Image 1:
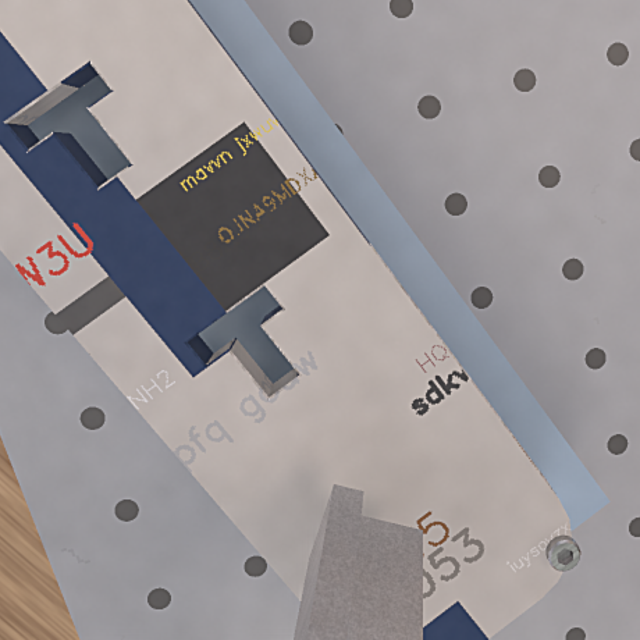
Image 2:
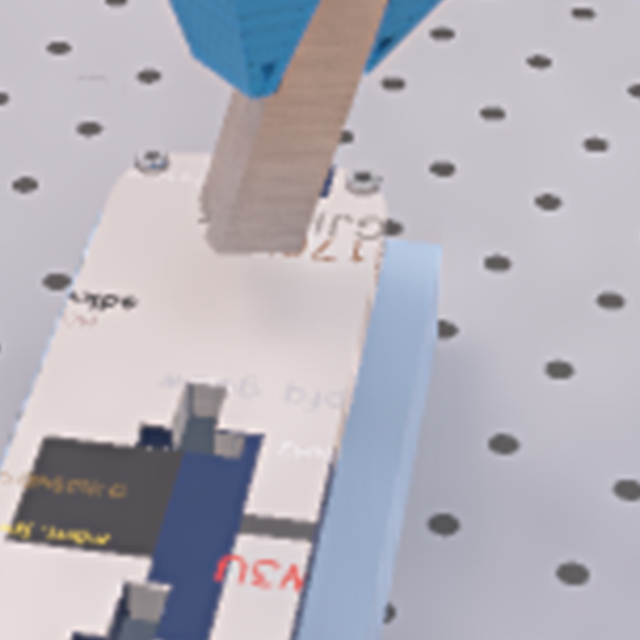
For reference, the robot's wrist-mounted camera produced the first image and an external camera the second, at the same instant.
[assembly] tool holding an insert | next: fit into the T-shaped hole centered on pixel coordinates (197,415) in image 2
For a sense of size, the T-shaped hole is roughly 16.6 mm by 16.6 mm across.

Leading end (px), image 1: (369, 532)
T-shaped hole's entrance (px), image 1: (255, 350)
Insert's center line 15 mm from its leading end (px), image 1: (361, 618)
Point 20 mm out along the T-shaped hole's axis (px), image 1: (237, 391)
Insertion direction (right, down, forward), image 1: [-0.12, -0.10, 0.99]
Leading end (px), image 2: (237, 225)
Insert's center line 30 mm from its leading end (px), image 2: (287, 69)
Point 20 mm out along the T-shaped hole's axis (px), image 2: (195, 316)
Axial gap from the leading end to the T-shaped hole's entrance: 13.2 mm
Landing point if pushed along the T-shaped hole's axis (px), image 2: (237, 288)
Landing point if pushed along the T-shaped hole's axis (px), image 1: (366, 491)
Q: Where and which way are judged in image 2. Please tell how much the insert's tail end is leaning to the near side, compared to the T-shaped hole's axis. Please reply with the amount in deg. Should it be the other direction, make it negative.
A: -6
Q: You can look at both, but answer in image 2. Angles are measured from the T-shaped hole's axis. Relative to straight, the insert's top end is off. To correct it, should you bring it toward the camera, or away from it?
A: toward
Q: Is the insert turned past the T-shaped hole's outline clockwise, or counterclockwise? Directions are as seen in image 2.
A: counterclockwise
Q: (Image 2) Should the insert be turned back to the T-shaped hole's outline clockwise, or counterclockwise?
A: clockwise
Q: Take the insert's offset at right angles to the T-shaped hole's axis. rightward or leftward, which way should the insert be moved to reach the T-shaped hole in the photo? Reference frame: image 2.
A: leftward
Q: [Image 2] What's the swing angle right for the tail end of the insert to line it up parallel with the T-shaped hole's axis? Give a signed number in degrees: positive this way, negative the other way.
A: -16
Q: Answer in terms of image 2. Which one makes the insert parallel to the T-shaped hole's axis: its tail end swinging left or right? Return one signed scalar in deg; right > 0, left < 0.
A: -16
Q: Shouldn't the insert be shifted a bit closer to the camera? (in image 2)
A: Yes
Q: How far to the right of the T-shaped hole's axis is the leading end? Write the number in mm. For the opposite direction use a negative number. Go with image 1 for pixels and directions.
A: 22.5
